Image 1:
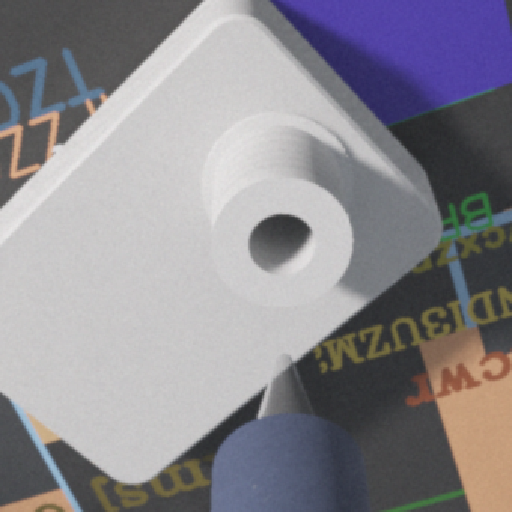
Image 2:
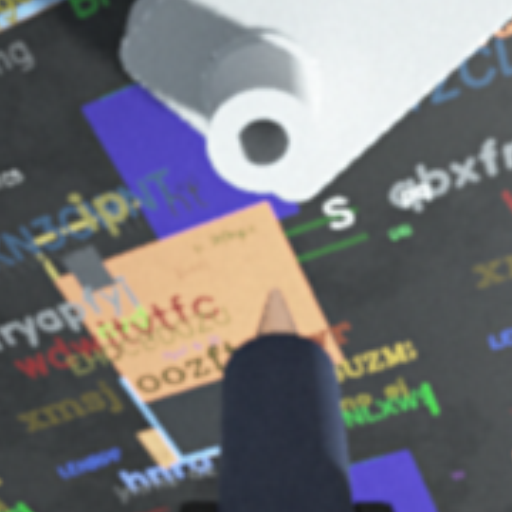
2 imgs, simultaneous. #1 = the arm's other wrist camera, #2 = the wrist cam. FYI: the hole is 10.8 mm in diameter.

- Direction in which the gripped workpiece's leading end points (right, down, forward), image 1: [0.00, -0.63, 0.78]

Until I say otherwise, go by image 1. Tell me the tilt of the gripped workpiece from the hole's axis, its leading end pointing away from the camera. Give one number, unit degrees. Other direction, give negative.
-3

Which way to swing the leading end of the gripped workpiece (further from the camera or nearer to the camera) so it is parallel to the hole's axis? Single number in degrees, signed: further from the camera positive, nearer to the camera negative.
+3
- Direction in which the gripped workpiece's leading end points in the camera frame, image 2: [0.00, -0.63, 0.78]
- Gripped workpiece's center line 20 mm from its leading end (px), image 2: (278, 366)
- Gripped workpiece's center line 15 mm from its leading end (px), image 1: (287, 432)
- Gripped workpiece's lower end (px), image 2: (275, 292)
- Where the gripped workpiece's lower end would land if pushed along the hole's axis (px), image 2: (270, 163)
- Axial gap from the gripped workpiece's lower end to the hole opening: 43.9 mm
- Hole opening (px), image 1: (281, 244)
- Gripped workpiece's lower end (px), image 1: (283, 360)
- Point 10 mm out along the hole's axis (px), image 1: (284, 273)
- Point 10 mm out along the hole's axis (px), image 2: (263, 167)

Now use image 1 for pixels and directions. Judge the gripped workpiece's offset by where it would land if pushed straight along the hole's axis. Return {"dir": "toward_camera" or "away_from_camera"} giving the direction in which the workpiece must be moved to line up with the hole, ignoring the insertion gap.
{"dir": "away_from_camera"}

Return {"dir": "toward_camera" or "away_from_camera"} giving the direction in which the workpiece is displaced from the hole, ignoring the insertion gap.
{"dir": "toward_camera"}
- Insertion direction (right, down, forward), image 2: [0.00, -0.67, 0.74]
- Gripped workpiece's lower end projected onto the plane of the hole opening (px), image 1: (274, 216)
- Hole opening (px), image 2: (263, 142)

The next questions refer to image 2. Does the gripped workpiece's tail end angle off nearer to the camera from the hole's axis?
Yes

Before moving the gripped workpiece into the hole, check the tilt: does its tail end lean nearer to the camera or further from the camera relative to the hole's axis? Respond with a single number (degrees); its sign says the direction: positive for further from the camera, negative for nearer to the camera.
-3

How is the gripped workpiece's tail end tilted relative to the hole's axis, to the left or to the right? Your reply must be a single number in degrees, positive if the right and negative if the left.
0
